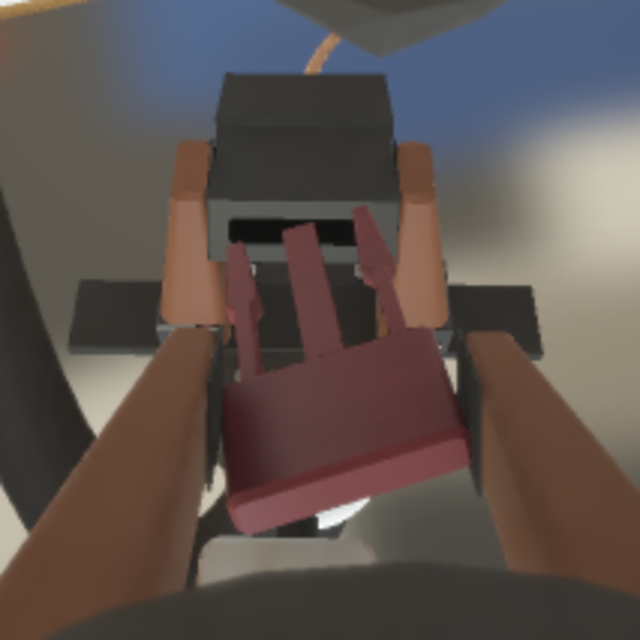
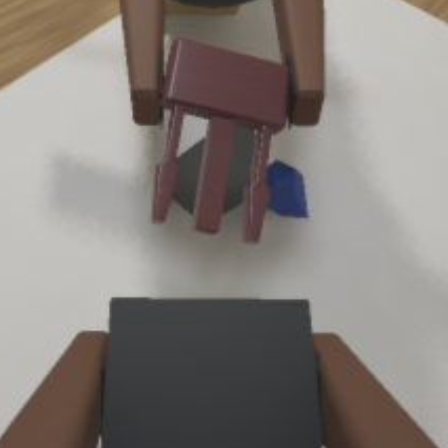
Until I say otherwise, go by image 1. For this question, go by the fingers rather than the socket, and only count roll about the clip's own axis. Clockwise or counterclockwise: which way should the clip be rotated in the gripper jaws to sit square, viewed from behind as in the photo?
Clockwise
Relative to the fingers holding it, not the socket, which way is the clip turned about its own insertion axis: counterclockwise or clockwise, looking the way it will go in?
Counterclockwise
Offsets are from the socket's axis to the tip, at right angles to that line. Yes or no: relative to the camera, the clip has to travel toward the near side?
No
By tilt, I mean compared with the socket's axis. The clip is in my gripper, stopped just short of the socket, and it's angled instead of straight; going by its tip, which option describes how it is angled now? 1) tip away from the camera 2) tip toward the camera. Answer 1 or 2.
2
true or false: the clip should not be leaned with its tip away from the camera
false
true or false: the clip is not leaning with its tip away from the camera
true
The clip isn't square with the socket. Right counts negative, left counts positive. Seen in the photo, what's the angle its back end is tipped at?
-9.4°
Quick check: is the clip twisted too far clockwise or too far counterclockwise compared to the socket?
counterclockwise
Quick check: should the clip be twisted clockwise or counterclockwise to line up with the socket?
clockwise
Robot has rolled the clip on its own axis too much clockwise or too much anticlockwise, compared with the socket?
anticlockwise
